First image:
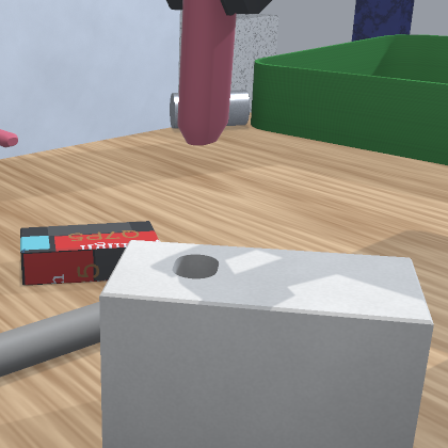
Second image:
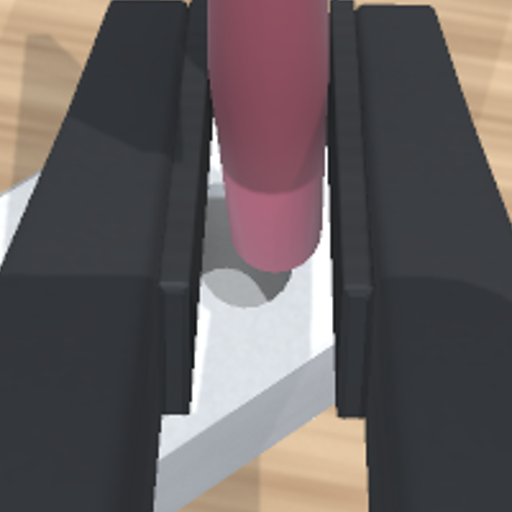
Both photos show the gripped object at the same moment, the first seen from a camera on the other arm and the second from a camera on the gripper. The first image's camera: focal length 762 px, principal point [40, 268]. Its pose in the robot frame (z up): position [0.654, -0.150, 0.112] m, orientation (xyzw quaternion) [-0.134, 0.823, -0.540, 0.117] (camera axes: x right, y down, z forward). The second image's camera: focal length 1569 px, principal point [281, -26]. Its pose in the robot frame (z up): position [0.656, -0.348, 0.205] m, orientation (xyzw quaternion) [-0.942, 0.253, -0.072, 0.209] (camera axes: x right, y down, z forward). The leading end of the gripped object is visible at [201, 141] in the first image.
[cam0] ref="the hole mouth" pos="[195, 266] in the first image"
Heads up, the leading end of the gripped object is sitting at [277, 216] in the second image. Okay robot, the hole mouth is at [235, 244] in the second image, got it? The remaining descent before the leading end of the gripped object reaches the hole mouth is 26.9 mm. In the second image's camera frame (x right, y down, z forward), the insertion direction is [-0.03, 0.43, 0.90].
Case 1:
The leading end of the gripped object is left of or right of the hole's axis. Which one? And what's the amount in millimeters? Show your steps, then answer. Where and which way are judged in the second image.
Leading end at [277, 216], hole at [235, 244]
Gap along the axis ≈ 26.9 mm
Pushed straight in, it lands at [270, 292]
Its miss has a component of 35.5 px right
Scale that way ≈ 9.59 px/mm
Offset = 35.5 / 9.59 = 3.7 mm
Answer: 3.7 mm right

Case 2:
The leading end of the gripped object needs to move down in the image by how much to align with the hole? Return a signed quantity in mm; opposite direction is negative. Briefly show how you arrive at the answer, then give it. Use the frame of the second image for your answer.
Leading end at [277, 216], hole at [235, 244]
Gap along the axis ≈ 26.9 mm
Pushed straight in, it lands at [270, 292]
Its miss has a component of 47.7 px down in the image
Scale that way ≈ 9.43 px/mm
Offset = 47.7 / 9.43 = 5.1 mm
Answer: -5.1

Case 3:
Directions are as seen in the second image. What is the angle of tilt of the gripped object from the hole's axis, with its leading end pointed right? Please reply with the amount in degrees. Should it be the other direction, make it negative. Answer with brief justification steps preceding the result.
Leading end at [277, 216]
30 mm back along its center line: [271, 88]
If it were straight, that would be at [288, 93]
The difference has a component of 17.1 px left
At about 14.09 px/mm, that's 17.1 / 14.09 = 1.2 mm
Its top leans asin(1.2 / 30) = 2° that way, so its leading end points right
Answer: +2

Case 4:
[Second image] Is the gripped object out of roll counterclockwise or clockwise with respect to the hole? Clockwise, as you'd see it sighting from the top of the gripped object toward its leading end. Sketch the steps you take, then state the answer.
Across its leading end, its midline runs from [250, 216] to [304, 216]
Matched to the hole, that would run from [254, 230] to [299, 202]
So it's rolled about 35° clockwise
Answer: clockwise

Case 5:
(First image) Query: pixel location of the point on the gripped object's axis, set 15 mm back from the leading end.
[206, 71]

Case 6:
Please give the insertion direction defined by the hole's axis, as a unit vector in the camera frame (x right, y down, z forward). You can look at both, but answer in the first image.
[0.05, 0.92, 0.39]

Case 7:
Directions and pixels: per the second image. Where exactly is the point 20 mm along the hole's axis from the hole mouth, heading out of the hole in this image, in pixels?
[235, 185]

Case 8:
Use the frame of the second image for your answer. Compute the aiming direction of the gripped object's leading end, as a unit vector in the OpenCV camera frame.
[0.01, 0.44, 0.90]

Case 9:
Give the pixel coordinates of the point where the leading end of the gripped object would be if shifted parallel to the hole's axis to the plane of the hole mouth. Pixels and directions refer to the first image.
[197, 255]
